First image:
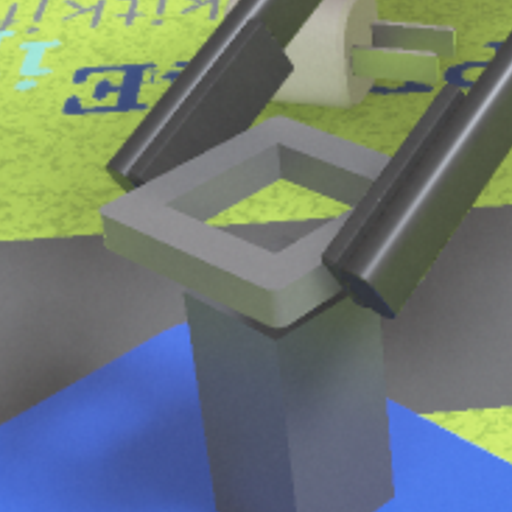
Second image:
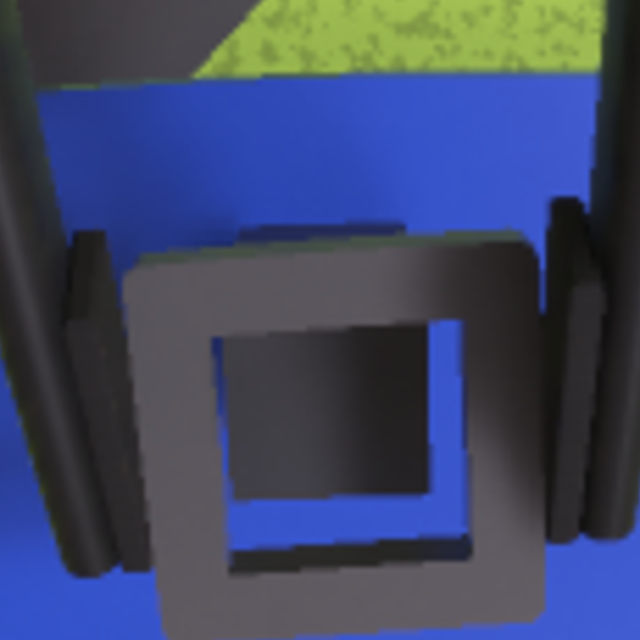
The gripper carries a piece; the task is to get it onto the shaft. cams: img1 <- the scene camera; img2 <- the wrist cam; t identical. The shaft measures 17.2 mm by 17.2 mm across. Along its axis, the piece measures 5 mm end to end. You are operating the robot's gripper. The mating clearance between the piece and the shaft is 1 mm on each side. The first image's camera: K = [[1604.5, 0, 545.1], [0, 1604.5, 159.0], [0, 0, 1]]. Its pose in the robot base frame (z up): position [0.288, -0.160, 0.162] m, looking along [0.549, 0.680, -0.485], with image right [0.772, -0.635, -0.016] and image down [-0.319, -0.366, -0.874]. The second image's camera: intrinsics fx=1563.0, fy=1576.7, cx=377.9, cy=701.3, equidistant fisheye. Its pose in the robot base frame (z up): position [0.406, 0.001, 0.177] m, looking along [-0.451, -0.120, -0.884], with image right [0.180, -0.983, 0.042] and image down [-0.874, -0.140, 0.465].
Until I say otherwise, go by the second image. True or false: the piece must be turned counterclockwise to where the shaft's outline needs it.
False

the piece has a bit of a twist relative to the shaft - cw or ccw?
ccw

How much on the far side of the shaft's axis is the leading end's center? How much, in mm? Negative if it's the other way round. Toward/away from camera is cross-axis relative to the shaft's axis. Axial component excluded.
0

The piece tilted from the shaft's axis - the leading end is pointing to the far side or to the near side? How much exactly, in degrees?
0.0°

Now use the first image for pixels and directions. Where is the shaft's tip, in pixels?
[280, 285]

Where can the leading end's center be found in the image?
[280, 232]

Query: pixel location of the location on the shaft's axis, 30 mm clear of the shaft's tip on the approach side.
[255, 70]

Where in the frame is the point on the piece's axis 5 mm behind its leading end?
[276, 197]

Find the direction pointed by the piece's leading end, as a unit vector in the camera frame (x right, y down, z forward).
[0.02, 0.87, 0.48]

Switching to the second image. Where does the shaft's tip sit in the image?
[327, 402]

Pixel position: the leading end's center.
[341, 429]

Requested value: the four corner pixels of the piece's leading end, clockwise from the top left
[128, 253], [529, 226], [537, 594], [169, 619]

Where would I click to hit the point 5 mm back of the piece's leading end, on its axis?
[342, 449]

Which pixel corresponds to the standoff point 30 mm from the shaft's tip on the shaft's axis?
[332, 534]

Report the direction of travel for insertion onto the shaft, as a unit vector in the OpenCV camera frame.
[-0.04, -0.47, 0.88]

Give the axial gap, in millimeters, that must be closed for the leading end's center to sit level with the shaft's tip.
8 mm

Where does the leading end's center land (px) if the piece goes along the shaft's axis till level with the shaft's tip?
[339, 399]

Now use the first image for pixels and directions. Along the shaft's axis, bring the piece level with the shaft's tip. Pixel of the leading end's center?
[286, 287]
